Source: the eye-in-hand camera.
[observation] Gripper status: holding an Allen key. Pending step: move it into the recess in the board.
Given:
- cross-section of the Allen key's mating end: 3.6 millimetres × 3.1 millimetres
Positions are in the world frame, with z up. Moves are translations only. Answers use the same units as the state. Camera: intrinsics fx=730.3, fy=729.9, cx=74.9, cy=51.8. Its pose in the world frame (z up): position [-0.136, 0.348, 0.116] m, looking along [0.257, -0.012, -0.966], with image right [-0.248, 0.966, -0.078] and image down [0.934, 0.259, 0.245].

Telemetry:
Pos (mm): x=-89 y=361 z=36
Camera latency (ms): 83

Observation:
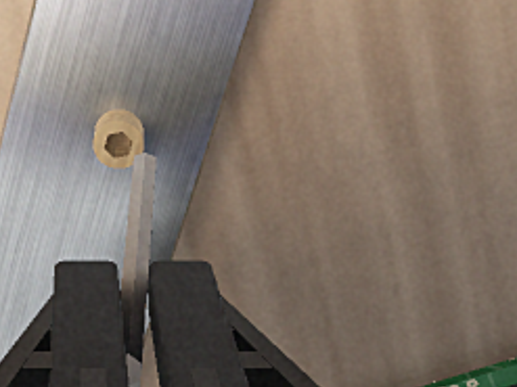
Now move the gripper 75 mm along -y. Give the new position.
x=-89 y=286 z=36
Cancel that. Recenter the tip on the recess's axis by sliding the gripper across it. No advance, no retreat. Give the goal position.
x=-88 y=357 z=36
